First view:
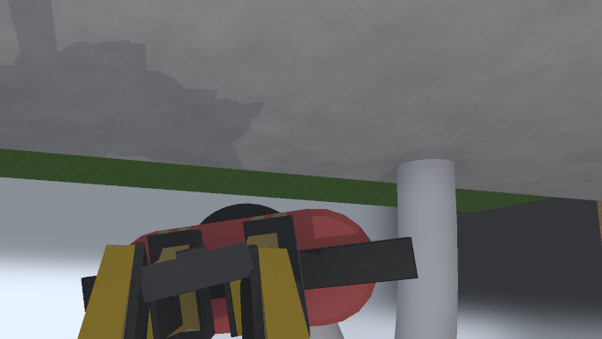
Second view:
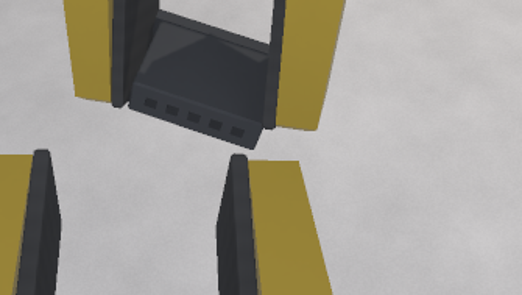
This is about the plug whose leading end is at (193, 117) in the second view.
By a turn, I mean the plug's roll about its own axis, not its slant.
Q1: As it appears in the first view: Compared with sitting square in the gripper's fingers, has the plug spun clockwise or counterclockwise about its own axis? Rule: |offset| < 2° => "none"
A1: counterclockwise
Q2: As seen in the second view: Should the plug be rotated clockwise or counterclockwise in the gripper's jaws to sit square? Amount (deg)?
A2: counterclockwise, 15°
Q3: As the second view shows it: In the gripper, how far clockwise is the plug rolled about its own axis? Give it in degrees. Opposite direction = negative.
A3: +15
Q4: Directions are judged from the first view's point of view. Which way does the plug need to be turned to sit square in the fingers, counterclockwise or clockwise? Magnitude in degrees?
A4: clockwise, 15°
